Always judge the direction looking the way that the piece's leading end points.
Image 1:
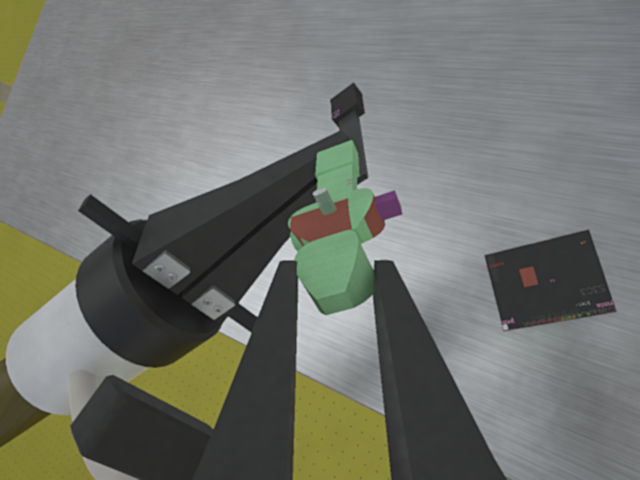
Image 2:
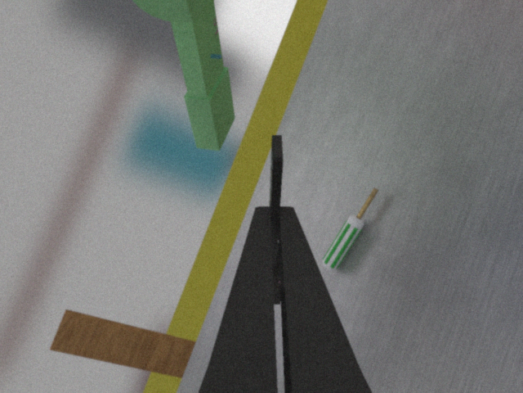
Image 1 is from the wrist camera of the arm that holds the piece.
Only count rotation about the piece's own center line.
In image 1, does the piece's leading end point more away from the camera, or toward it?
away
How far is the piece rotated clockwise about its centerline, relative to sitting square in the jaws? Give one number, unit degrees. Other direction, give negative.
-23
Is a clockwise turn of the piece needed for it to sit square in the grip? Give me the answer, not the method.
yes
